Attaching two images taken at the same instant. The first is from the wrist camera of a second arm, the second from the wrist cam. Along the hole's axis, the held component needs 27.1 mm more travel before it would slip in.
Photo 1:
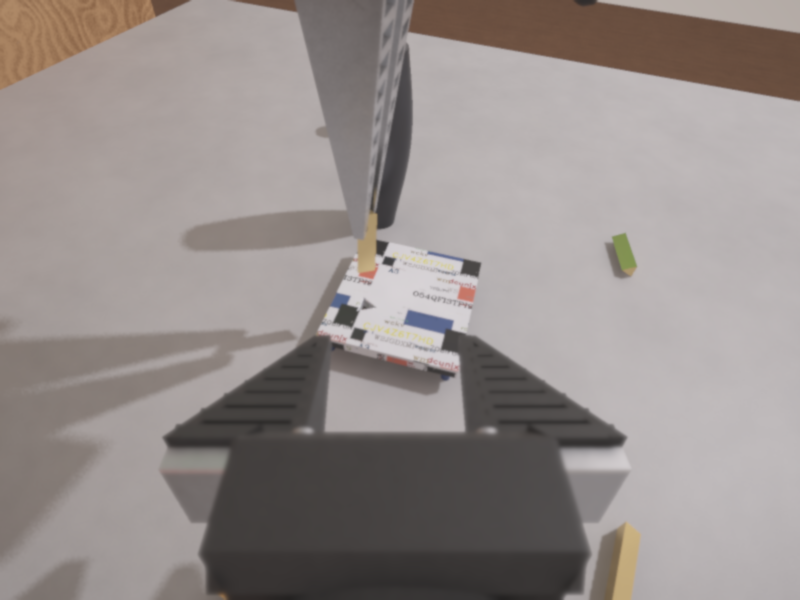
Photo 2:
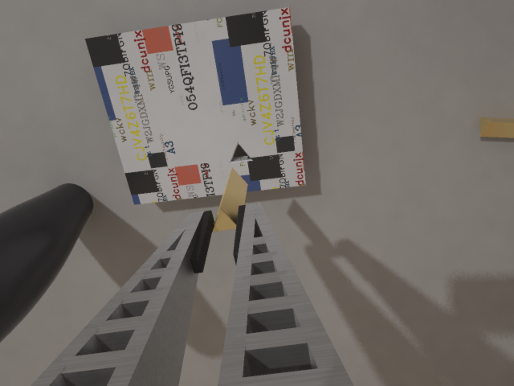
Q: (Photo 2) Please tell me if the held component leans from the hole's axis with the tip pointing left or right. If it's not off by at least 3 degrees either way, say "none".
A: none

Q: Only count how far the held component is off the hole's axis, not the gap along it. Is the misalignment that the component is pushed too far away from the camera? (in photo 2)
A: Yes
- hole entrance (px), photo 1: [365, 304]
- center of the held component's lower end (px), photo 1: [365, 268]
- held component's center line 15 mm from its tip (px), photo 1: [365, 245]
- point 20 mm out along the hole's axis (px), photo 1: [366, 279]
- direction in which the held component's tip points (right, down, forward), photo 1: [-0.06, 0.68, 0.73]
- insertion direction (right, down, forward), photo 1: [-0.05, 0.66, 0.75]
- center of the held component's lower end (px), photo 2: [234, 179]
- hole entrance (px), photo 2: [240, 155]
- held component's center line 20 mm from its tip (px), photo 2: [229, 202]
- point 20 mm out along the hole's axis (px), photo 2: [237, 171]
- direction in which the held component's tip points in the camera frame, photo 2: [0.05, -0.42, 0.91]
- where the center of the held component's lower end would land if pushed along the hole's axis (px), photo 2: [239, 156]
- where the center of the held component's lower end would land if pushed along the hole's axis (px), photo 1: [364, 304]

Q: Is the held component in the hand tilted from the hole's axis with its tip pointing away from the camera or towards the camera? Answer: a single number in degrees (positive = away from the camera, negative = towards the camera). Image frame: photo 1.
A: -1.1

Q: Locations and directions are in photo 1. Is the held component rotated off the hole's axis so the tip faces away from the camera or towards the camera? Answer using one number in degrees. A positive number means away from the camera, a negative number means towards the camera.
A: -1.1
